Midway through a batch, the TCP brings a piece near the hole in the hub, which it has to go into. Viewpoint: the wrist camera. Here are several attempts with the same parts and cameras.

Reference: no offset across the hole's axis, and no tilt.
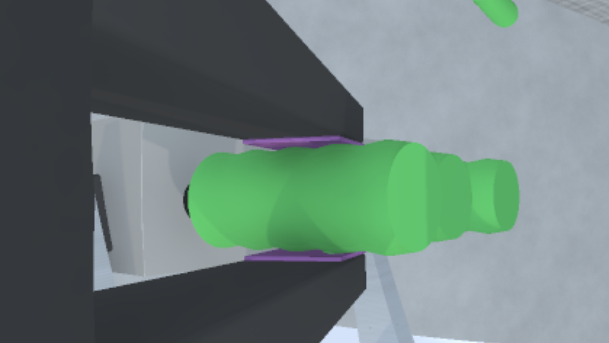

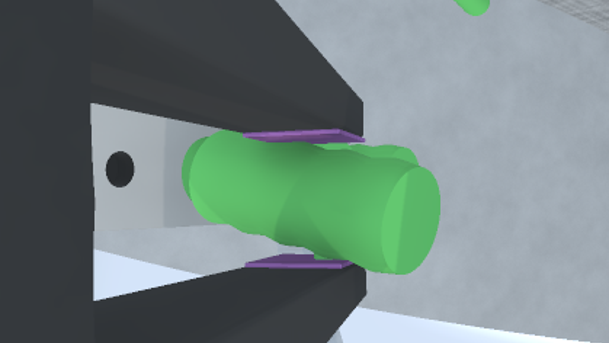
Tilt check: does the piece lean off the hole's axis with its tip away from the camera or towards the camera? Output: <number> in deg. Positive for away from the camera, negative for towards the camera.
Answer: 1
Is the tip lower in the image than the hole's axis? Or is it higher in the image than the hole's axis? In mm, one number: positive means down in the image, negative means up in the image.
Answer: -0.5
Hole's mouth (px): (120,169)

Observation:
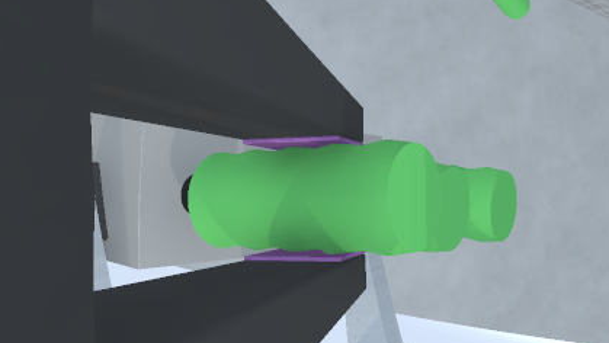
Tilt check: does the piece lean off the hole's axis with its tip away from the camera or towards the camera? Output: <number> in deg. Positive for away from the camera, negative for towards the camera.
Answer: 1
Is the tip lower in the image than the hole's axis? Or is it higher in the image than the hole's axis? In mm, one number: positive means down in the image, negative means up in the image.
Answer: 1.2
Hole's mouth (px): (196,194)

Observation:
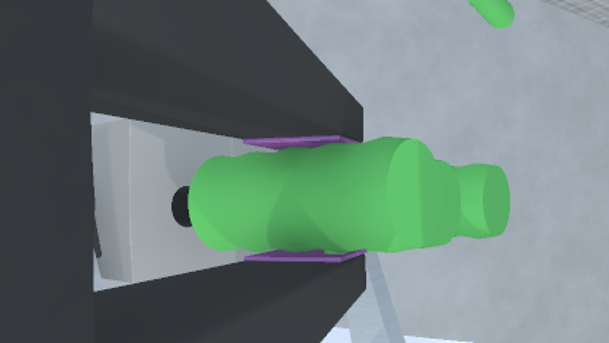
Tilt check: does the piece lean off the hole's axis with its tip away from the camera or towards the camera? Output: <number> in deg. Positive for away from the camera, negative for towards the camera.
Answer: 0
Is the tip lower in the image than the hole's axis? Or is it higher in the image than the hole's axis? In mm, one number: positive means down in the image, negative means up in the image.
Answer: -0.3
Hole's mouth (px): (187,206)

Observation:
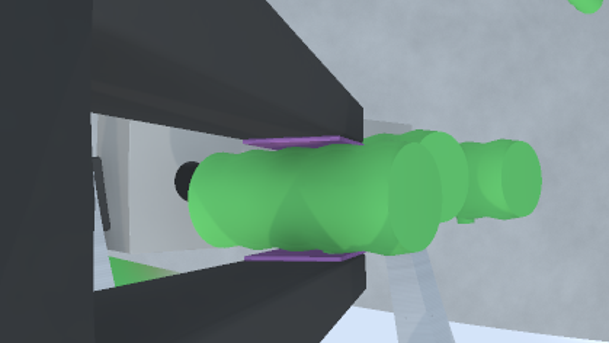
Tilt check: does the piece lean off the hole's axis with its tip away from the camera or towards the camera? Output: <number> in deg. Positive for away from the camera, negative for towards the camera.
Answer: -12
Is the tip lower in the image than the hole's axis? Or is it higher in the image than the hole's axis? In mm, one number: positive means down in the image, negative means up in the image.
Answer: 3.9
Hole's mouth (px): (192,181)

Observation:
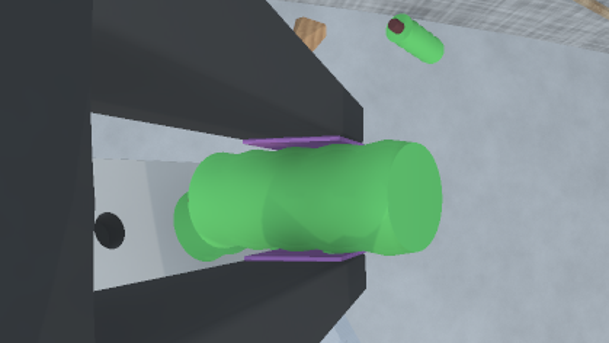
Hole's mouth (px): (109,230)

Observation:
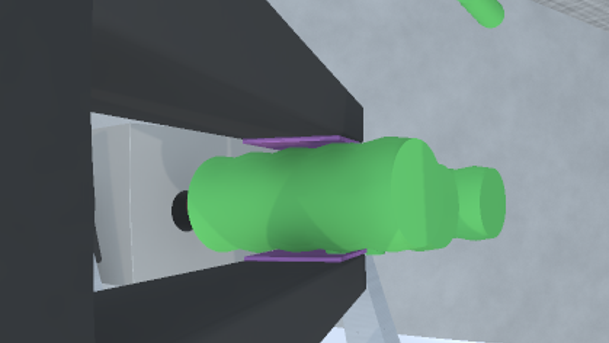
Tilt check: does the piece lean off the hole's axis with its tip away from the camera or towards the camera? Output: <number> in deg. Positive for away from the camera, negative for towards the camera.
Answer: 0
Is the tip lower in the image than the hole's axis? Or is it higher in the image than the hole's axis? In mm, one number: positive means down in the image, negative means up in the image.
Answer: -1.1
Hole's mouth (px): (186,210)

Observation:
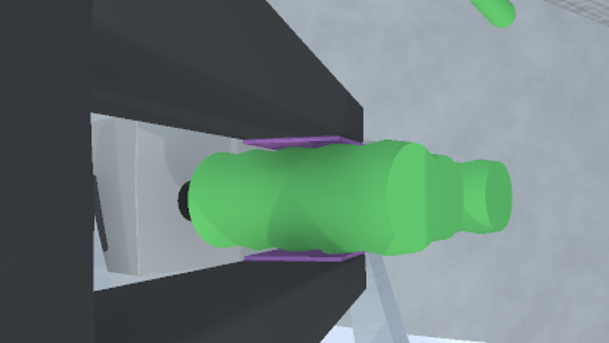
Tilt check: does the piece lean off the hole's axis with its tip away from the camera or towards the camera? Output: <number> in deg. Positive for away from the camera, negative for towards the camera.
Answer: 0
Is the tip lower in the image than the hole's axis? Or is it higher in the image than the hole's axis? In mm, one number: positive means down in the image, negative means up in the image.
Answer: -0.1
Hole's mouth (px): (193,200)
